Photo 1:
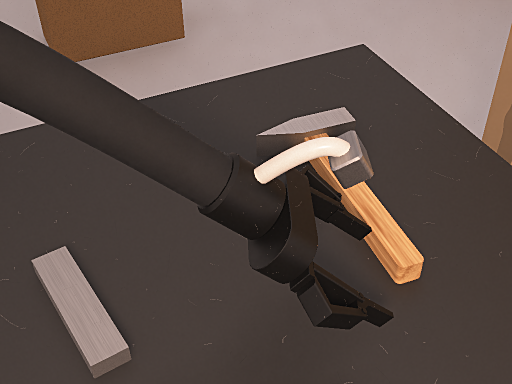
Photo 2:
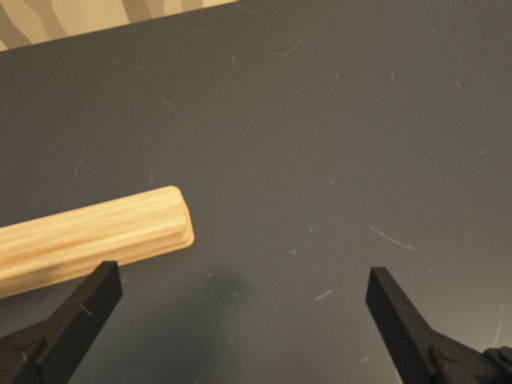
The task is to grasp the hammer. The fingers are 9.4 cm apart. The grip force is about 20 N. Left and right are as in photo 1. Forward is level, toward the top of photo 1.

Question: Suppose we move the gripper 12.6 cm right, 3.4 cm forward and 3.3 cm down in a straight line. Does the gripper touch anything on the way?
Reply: No.
